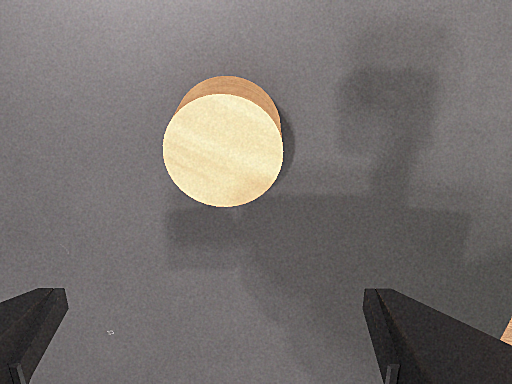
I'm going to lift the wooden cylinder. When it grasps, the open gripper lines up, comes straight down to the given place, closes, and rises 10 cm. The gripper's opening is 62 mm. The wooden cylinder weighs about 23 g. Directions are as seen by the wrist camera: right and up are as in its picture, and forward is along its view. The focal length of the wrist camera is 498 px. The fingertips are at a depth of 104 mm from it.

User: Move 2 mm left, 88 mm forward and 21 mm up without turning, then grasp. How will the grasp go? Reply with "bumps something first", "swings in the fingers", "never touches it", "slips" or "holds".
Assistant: slips

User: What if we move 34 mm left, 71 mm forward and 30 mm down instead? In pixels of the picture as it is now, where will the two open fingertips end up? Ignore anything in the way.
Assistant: [47, 338] and [222, 339]

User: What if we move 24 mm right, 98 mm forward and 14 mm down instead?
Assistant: [218, 279] and [370, 279]

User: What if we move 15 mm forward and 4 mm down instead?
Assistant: [91, 302] and [349, 302]

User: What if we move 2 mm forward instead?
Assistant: [71, 295] and [361, 295]

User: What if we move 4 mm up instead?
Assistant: [67, 278] and [363, 279]
